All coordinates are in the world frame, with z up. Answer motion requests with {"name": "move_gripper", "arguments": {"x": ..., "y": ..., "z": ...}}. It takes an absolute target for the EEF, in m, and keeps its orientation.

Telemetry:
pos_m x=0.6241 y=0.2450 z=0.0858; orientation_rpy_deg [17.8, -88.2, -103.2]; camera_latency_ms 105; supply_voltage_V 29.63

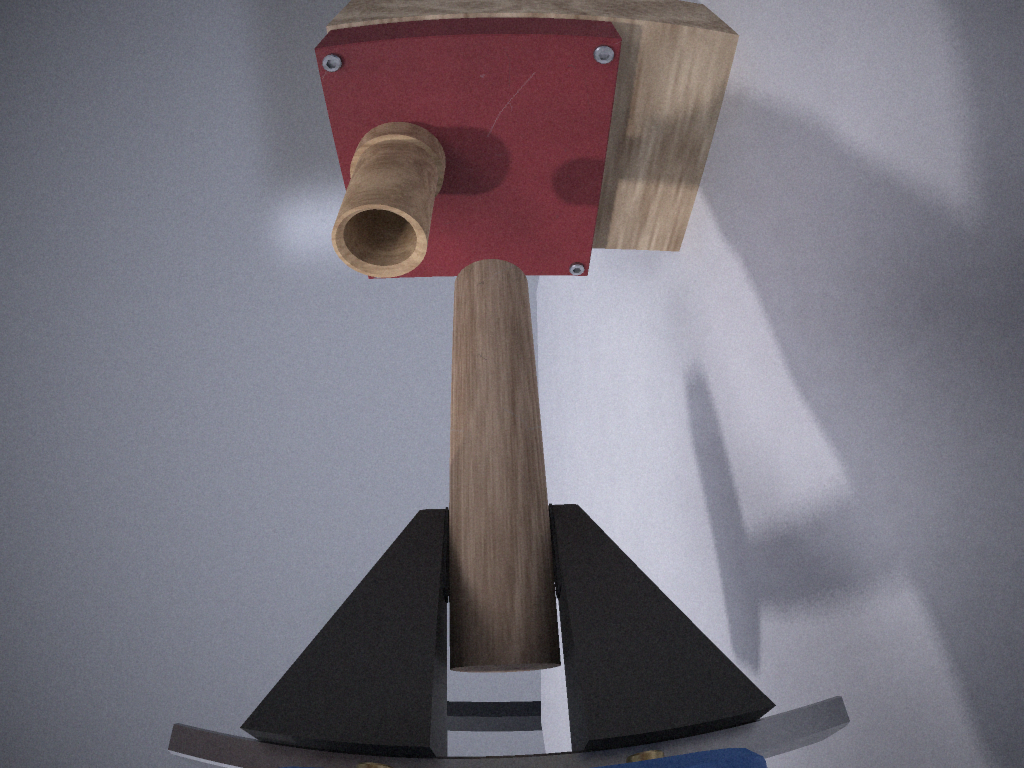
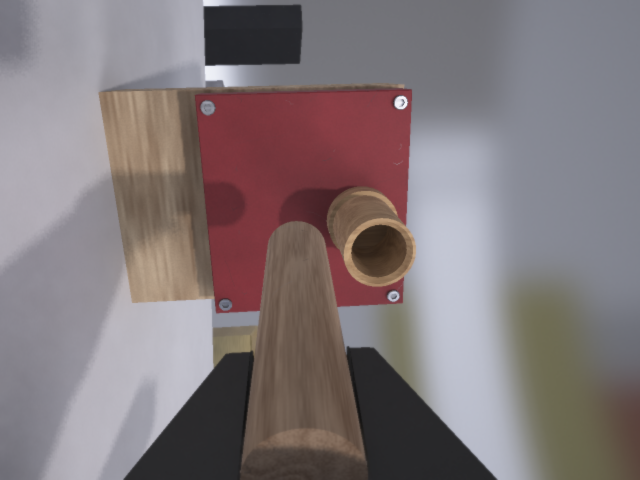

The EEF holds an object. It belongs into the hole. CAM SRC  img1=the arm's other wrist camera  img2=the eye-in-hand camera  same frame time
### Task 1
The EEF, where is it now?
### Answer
x=0.6241 y=0.2450 z=0.0858

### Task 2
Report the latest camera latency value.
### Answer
105 ms
